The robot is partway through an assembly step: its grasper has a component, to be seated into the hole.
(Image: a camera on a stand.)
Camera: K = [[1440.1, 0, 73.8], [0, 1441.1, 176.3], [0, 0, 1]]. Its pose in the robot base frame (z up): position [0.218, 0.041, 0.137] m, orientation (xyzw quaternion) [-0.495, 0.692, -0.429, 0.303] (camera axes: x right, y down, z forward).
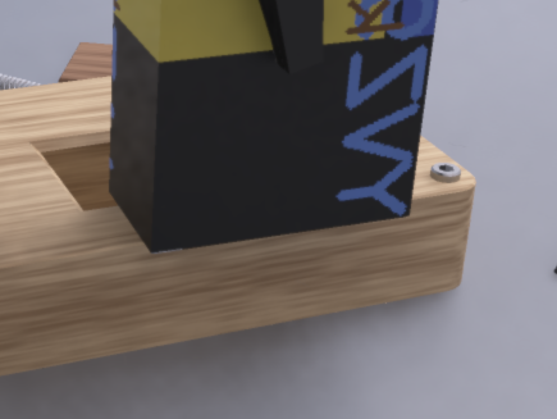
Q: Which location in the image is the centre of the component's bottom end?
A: (257, 206)

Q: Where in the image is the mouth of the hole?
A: (191, 154)

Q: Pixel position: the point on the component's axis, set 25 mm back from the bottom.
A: (267, 71)

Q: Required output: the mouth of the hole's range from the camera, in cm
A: 26.9 cm

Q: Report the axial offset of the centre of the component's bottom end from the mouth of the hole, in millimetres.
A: 1.4 mm

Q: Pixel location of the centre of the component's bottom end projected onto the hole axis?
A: (191, 147)

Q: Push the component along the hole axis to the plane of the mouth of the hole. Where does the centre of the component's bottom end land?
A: (256, 213)

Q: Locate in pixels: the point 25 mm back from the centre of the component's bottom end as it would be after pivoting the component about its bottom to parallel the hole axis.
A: (266, 70)

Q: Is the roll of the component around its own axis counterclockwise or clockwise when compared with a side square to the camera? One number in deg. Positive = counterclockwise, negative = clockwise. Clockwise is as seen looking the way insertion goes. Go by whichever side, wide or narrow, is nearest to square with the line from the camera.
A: 25

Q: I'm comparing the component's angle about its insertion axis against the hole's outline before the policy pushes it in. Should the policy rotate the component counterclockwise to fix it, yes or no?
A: Yes.

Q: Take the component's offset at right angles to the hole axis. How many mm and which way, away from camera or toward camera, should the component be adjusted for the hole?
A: 22.0 mm away from the camera.

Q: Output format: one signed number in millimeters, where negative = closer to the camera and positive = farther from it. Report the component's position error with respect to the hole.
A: -22.0

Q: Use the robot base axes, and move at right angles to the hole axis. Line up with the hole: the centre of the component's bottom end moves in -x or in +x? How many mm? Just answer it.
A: +x, 25.1 mm

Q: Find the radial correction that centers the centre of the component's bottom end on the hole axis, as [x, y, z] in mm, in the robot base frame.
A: [25.1, 1.4, 0.0]

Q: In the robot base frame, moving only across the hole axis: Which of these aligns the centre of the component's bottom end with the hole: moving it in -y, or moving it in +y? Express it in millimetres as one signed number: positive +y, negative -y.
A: 1.4

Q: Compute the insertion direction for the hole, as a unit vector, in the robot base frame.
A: [0.00, 0.00, -1.00]

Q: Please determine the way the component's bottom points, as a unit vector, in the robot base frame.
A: [0.01, 0.00, -1.00]

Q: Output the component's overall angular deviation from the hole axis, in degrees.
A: 1 degree
